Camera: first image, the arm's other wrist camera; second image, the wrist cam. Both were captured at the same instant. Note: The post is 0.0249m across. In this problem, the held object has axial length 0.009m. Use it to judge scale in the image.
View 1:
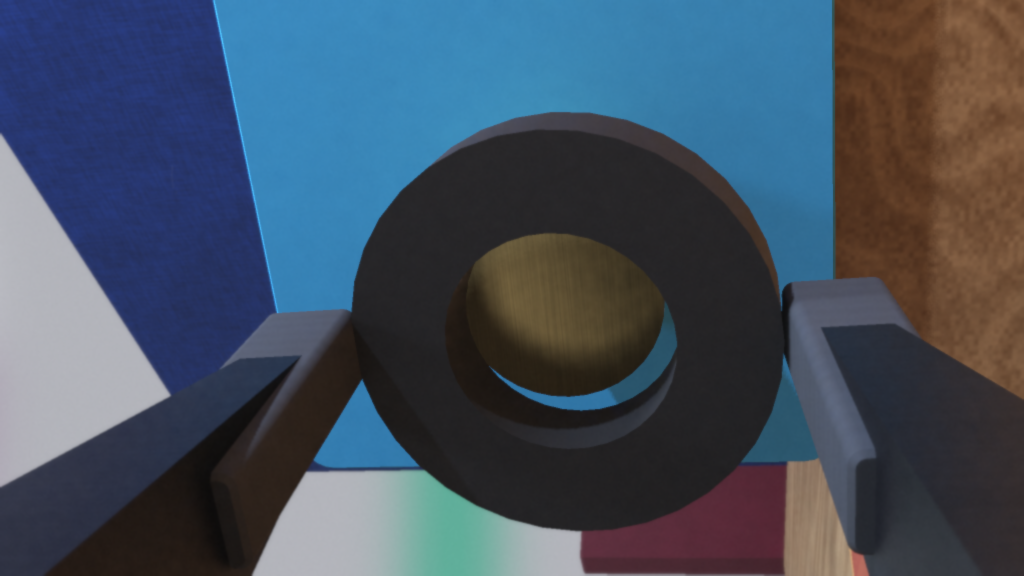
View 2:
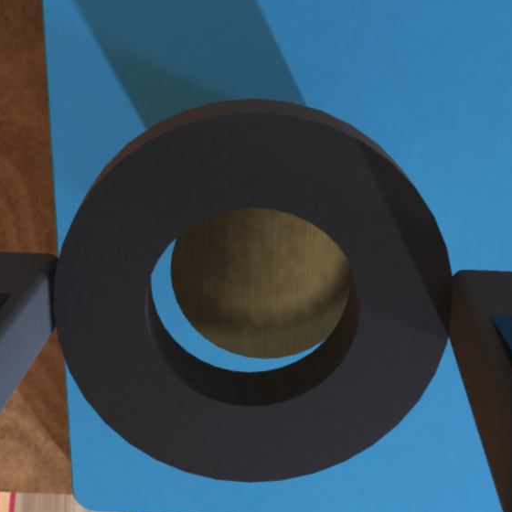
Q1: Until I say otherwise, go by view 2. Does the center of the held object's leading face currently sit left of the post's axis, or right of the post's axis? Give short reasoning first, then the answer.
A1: Leading end at (250, 282), post at (264, 273)
Gap along the axis ≈ 3.4 mm
Pushed straight on, it lands at (250, 273)
Its miss has a component of 14.0 px left
Scale that way ≈ 7.65 px/mm
Offset = 14.0 / 7.65 = 1.8 mm
Answer: left

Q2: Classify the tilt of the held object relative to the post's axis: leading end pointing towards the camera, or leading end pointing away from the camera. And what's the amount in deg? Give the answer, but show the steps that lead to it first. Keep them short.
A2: If it were straight, the held object would be seen about 22° from end-on
It's seen about 21° from end-on
Its rear end leans 22 - 21 = 1° towards the camera, so its leading end points away from the camera
Answer: away, 1 degree

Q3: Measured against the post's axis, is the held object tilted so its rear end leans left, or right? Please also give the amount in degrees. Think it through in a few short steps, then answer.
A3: Leading end at (250, 282)
10 mm back along its center line: (252, 313)
If it were straight, that would be at (248, 313)
The difference has a component of 4.2 px right
At about 8.54 px/mm, that's 4.2 / 8.54 = 0.5 mm
Its rear end leans asin(0.5 / 10) = 3° that way, so its leading end points left
Answer: right, 3 degrees

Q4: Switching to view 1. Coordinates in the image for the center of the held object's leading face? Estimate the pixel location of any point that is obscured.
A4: (571, 312)

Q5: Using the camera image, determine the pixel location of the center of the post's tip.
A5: (559, 303)

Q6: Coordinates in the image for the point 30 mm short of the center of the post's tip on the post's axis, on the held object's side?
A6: (520, 421)

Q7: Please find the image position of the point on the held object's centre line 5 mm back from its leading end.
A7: (564, 329)

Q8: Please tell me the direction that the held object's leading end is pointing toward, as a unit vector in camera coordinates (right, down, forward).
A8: [0.21, -0.36, 0.91]

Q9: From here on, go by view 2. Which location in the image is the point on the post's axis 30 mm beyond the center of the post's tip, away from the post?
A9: (262, 380)

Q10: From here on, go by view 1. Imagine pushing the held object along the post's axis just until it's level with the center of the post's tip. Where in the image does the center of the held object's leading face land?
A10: (574, 302)

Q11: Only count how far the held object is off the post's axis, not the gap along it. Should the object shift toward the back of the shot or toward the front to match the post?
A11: Toward the back

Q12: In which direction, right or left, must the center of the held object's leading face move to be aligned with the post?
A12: left

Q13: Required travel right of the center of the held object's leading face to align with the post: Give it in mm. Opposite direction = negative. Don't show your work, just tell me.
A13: -1.7
